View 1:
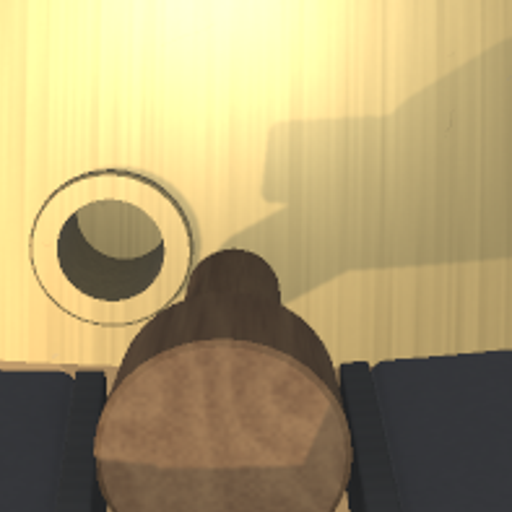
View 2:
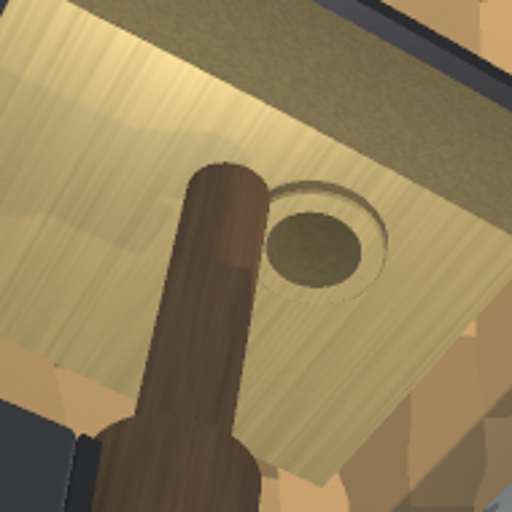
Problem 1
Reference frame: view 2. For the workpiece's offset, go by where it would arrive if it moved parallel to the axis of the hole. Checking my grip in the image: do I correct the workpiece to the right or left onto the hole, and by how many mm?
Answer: Right, 12.0 mm
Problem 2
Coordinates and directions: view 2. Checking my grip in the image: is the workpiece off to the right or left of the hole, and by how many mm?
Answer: Left, 12.0 mm
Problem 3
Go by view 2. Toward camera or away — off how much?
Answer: 8.9 mm toward the camera.
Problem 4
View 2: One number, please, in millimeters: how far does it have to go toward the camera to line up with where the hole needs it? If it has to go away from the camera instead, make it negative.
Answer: -8.9 mm
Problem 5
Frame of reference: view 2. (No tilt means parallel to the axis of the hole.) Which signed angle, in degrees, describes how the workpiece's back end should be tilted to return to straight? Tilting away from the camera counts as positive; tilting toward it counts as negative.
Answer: -2°
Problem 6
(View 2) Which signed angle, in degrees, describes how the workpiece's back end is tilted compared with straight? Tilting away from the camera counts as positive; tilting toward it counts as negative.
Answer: +2°
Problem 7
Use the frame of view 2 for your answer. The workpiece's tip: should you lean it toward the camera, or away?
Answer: away
